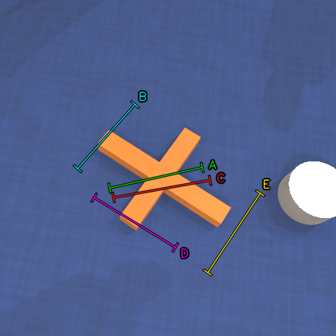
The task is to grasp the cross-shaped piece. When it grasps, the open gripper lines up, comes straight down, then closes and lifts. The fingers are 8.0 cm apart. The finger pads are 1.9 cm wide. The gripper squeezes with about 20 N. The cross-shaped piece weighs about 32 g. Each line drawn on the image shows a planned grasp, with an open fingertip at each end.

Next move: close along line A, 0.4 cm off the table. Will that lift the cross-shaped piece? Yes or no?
Yes
